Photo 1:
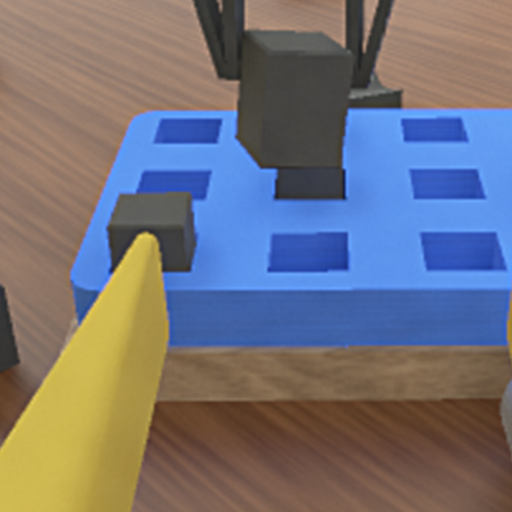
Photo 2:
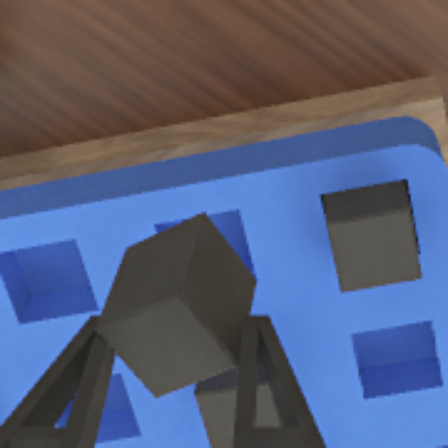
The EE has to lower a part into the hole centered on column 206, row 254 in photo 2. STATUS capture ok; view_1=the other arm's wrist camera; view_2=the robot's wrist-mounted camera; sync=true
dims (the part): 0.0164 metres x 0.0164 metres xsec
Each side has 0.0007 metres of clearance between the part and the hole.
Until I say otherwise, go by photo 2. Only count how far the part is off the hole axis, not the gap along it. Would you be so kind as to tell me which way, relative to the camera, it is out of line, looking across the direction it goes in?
Toward the camera
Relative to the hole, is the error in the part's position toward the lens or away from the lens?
Toward the lens
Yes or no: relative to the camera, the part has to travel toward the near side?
No
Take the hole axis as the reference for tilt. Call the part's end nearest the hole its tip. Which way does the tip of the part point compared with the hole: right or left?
Right
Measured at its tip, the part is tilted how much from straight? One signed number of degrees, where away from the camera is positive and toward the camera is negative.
-8°
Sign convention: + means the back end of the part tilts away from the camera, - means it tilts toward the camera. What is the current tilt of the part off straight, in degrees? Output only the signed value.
+8
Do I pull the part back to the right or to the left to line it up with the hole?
right
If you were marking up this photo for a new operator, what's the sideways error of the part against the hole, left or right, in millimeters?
Left, 2.4 mm
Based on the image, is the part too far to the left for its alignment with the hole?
Yes
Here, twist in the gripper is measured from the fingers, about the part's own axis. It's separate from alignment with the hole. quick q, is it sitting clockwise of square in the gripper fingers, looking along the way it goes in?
no
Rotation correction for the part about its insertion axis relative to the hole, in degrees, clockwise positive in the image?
+20
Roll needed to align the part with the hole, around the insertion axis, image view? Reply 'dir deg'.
cw 20
